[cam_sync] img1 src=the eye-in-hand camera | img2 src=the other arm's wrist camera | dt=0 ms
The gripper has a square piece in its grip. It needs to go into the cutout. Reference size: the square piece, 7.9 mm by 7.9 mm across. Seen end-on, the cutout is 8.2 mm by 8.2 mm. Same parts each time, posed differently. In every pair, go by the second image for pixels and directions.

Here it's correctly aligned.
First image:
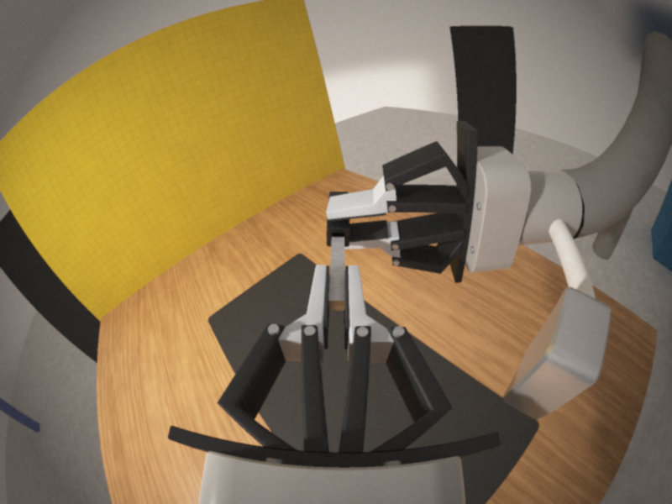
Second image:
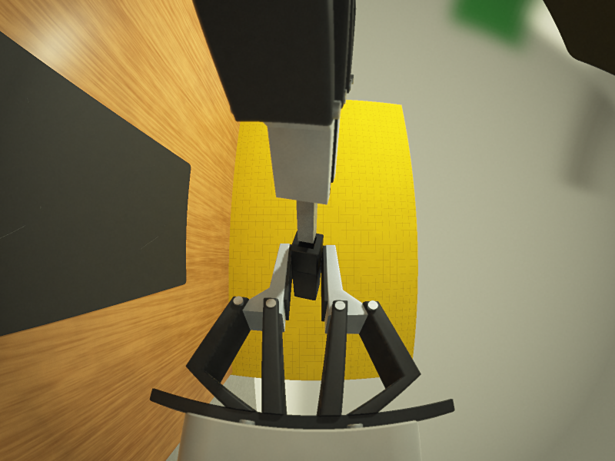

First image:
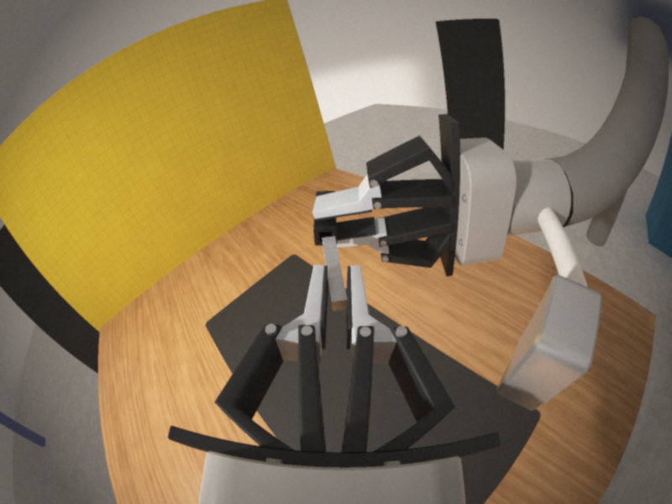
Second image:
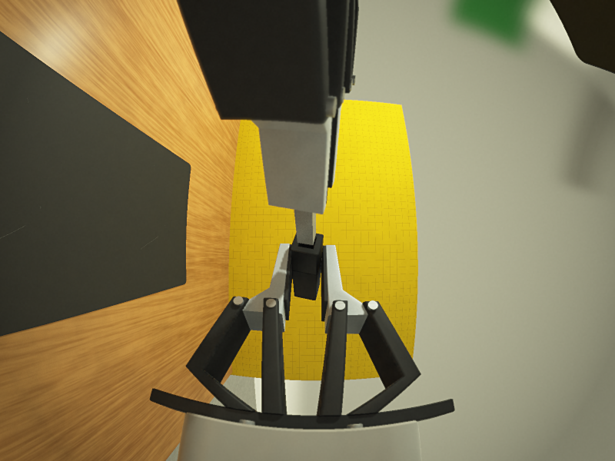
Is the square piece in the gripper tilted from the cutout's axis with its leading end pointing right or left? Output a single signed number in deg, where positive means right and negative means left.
2
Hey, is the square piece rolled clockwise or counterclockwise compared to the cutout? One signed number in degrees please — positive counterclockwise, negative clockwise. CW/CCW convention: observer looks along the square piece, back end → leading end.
1
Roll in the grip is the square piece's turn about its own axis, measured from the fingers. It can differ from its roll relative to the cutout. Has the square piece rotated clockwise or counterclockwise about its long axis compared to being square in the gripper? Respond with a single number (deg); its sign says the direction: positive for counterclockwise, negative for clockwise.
3
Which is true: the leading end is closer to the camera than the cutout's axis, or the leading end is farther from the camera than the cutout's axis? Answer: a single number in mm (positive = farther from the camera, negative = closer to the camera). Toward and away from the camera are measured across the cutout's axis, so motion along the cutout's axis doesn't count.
-2.2
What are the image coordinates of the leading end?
(306, 237)
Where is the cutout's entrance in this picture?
(307, 241)

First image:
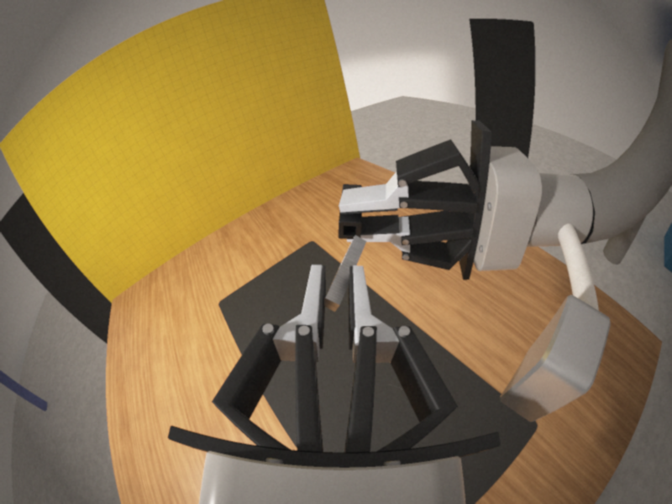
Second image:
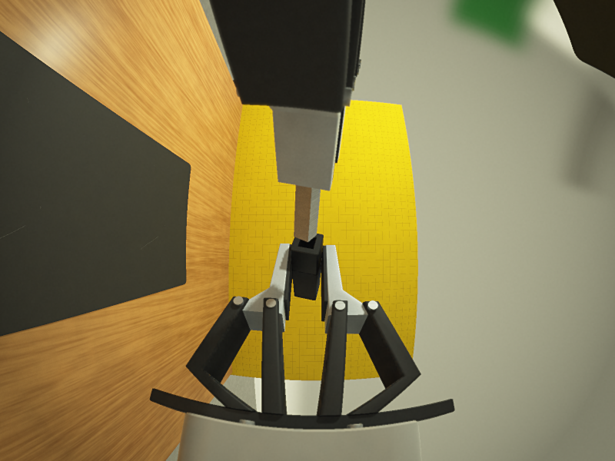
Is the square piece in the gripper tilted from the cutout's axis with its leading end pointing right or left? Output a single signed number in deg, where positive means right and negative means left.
-3
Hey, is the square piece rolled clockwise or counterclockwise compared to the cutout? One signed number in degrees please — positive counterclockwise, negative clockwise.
-19
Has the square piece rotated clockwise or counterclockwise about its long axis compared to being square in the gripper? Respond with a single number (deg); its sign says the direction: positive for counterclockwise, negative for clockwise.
-19
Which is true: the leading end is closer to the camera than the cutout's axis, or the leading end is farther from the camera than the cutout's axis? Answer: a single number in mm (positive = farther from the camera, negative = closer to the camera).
-5.9
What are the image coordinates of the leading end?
(305, 235)
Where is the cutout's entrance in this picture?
(307, 241)
